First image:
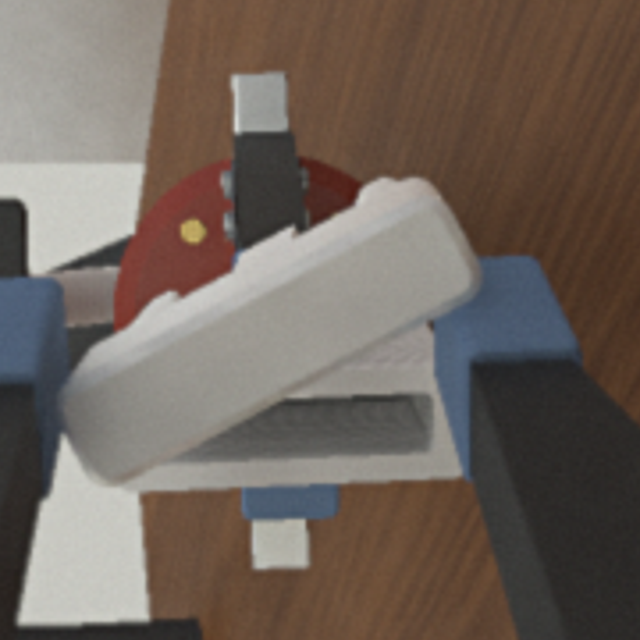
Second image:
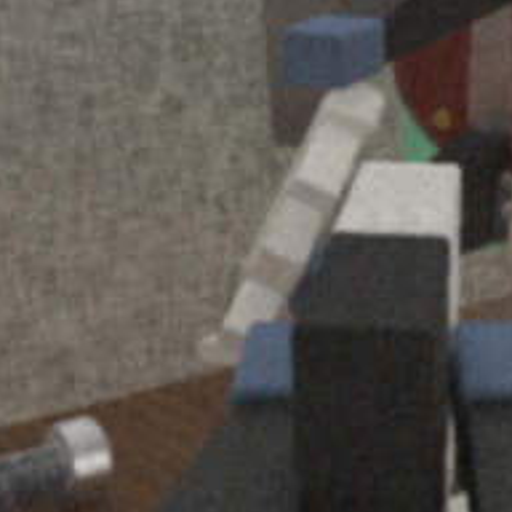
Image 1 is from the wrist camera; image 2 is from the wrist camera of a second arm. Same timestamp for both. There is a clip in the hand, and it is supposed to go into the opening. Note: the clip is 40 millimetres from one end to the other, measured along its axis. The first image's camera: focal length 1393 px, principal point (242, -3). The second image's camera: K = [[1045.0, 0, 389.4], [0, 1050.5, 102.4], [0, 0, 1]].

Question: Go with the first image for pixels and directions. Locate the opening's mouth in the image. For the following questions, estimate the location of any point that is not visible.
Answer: (289, 428)
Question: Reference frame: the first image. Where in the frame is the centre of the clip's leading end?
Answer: (281, 265)
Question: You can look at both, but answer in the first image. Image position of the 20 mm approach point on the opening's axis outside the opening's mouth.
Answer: (297, 483)
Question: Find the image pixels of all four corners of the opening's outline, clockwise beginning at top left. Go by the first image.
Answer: (143, 404), (433, 391), (436, 453), (145, 465)
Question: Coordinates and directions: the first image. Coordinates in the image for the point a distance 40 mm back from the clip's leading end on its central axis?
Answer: (266, 344)
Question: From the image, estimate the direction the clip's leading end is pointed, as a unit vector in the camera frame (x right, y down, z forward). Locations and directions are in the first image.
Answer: [0.06, 0.03, 1.00]
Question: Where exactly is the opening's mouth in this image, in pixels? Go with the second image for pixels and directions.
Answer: (409, 304)
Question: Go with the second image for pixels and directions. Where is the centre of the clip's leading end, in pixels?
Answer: (274, 271)
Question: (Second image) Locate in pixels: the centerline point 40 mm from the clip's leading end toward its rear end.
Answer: (321, 169)
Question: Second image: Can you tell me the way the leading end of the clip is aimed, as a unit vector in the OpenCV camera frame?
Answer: [-0.11, 0.31, -0.95]
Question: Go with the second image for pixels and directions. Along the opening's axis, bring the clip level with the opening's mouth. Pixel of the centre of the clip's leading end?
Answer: (262, 295)
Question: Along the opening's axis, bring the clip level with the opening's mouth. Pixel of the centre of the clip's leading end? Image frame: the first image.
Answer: (279, 254)
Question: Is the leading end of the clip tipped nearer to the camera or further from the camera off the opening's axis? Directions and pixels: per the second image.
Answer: further
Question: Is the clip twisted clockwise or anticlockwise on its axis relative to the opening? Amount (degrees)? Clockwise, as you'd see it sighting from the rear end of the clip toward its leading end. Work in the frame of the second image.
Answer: anticlockwise, 26 degrees
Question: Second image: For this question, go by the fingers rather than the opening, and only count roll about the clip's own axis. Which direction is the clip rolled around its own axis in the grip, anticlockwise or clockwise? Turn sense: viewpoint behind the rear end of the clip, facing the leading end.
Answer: anticlockwise
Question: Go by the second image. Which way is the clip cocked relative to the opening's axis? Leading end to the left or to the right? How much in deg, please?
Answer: right, 1 degree
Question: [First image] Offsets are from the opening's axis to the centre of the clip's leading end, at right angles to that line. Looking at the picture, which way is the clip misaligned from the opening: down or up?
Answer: Up
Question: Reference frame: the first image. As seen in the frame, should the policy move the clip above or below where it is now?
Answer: Below
